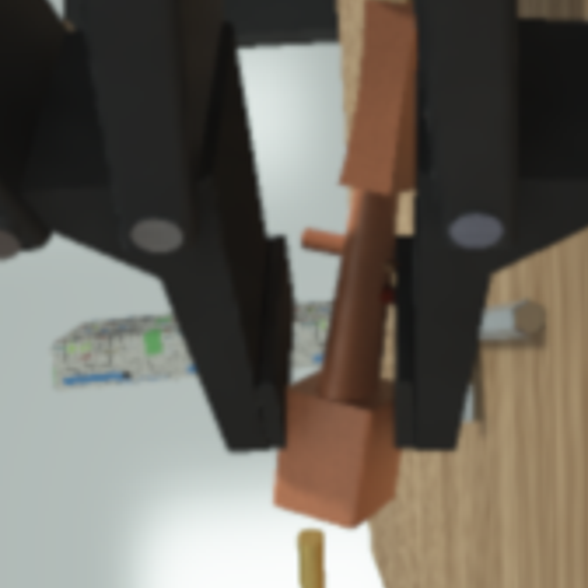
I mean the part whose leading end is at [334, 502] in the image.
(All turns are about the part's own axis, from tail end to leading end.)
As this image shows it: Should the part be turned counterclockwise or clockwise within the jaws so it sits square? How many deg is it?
counterclockwise, 22 degrees

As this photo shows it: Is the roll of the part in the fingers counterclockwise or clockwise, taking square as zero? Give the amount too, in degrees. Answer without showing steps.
clockwise, 22 degrees
